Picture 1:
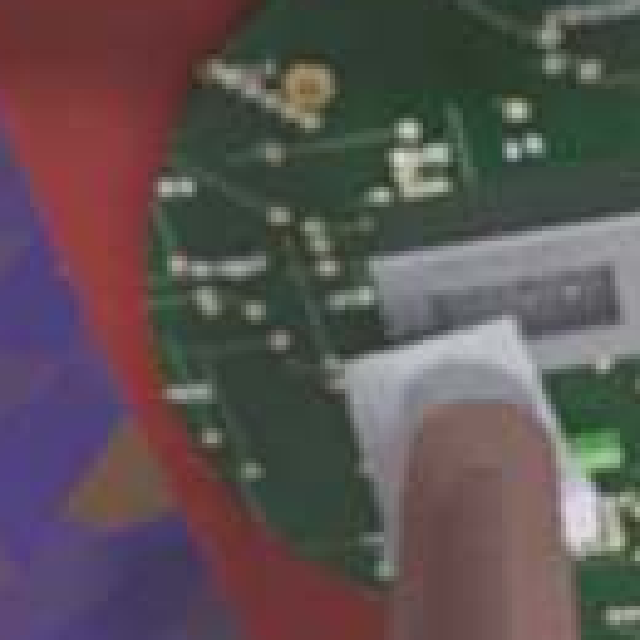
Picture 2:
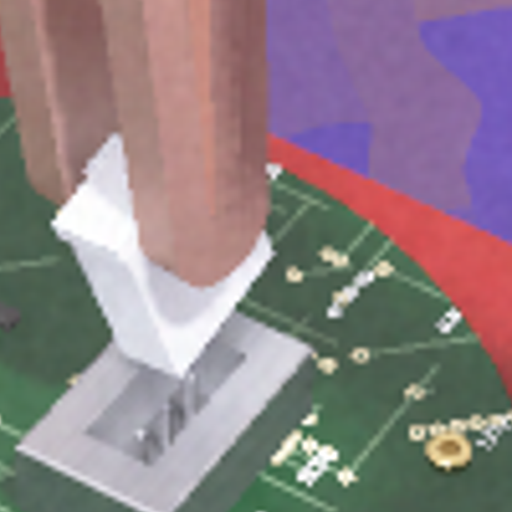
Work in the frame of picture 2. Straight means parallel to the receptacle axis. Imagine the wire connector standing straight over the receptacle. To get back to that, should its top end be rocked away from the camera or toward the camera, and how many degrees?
Away from the camera, 6 degrees.
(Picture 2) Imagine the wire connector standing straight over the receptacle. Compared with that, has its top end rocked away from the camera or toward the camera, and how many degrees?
Toward the camera, 6 degrees.
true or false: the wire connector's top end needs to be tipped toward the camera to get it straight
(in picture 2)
false
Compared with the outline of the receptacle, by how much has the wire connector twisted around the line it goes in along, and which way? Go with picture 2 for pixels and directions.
Clockwise, 3°.
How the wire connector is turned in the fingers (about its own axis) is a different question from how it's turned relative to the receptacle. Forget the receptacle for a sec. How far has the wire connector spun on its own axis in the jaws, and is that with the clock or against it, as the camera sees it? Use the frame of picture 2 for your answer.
8 degrees against the clock
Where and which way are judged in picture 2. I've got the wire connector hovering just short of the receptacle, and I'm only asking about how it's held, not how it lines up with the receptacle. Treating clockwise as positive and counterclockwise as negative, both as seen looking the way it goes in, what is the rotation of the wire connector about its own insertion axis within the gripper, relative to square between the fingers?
-8°
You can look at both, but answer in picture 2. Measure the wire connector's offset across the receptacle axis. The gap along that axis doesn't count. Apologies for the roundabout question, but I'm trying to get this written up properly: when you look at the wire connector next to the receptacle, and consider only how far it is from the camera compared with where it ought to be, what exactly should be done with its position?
Move it closer to the camera
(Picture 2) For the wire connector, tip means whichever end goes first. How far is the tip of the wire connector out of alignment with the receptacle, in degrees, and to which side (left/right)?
14 degrees, right
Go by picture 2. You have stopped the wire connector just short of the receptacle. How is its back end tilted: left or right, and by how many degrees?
Left, 14°
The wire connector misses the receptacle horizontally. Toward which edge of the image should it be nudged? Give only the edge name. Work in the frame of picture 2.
left
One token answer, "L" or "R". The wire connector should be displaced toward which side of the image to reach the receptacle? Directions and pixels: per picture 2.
L
